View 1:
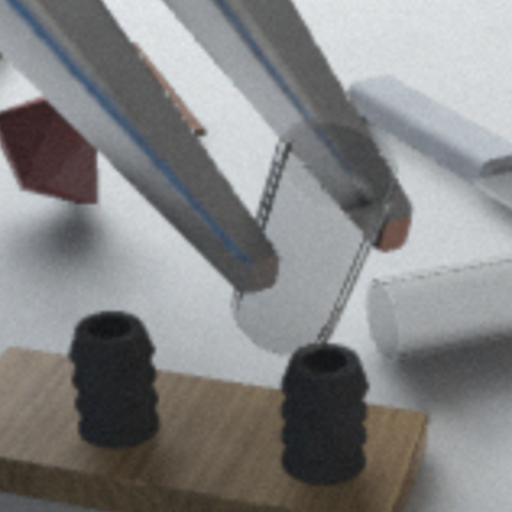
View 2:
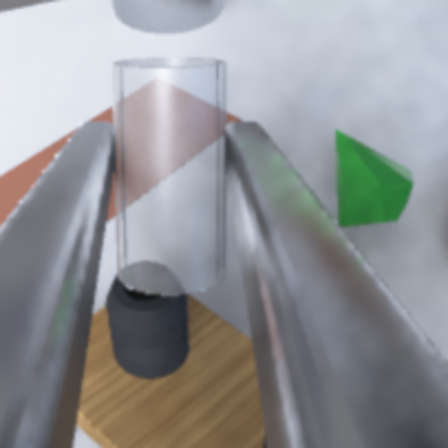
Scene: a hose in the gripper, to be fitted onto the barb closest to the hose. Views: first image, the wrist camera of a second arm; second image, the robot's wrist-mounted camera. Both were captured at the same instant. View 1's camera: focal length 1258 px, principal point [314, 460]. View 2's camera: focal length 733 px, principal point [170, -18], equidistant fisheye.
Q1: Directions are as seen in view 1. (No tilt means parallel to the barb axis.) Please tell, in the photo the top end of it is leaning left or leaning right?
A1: right

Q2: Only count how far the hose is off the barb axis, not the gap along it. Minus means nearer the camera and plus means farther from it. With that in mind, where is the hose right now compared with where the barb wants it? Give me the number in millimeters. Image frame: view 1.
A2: +1.6 mm

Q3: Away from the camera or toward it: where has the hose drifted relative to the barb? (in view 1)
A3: Away from it

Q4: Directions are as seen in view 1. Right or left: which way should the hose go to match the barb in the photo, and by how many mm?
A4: Right, 7.0 mm

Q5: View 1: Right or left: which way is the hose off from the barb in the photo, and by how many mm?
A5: Left, 7.0 mm

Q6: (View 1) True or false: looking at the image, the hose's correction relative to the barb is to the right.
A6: True

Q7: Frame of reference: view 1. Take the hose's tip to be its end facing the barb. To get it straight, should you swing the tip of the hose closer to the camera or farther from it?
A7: closer

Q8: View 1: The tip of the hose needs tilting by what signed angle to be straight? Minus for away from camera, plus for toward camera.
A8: +25°

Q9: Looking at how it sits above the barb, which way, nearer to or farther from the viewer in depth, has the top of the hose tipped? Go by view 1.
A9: Toward the viewer
